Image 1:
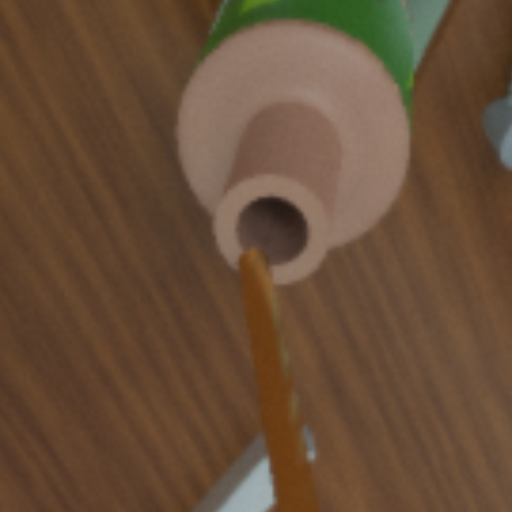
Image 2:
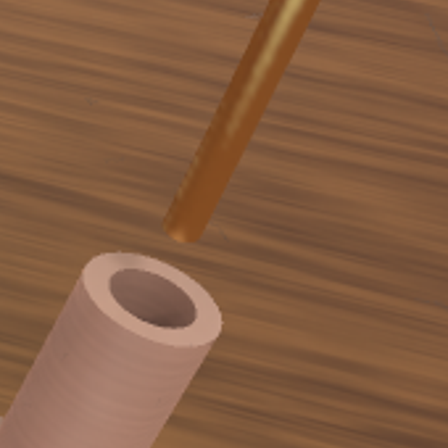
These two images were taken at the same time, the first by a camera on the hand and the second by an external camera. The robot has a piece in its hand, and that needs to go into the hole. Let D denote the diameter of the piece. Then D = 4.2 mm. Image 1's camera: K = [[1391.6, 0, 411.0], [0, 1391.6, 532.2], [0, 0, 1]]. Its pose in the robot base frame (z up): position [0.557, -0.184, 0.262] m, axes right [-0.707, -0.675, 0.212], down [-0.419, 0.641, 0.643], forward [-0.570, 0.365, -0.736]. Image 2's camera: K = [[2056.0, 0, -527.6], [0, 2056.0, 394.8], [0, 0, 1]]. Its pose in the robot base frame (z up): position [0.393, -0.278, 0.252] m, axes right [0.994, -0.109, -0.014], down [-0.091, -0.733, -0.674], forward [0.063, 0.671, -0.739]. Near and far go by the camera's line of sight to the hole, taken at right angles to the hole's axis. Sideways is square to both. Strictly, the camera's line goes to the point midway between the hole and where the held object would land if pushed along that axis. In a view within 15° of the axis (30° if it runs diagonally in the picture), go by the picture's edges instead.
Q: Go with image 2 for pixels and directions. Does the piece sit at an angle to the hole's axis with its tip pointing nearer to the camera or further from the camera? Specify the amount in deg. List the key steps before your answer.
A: If it were straight, the piece would be seen about 61° from end-on
It's seen about 51° from end-on
Its tail end leans 61 - 51 = 10° nearer to the camera, so its tip points further from the camera
So: Further, 10°
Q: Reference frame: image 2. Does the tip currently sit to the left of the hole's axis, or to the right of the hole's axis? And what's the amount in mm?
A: Left, 0.9 mm
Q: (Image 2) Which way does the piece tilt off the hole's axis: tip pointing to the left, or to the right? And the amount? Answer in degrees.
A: Right, 2°
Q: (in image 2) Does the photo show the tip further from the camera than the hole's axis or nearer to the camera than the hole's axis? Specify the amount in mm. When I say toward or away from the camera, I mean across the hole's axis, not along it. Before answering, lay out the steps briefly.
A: Image 2: tip at x=181, y=228, hole at x=152, y=298
Image 1: tip at x=254, y=263, hole at x=272, y=231
Let g be the gap along the axis, d the offset away from image 2's camera, and s the offset to the right in image 2
s ≈ -0.9 mm
In image 2 it looks 7.9 mm out along the axis: 0.86 g + 0.52 d = 7.9
In image 1 it looks -1.3 mm across the axis (right is positive): -0.9 d - 0.43 s = -1.3
Solving: g = 8.1 mm, d = 1.9 mm
So: Further, 1.9 mm
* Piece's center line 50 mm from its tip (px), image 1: x=290, y=467
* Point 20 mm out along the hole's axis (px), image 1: x=257, y=294
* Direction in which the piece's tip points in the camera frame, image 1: [-0.16, -0.57, 0.80]
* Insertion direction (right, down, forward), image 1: [0.01, -0.57, 0.82]
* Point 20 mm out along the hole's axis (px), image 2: x=237, y=149
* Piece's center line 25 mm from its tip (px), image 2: x=272, y=45
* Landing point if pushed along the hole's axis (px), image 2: x=149, y=286
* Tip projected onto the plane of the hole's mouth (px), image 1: x=260, y=239
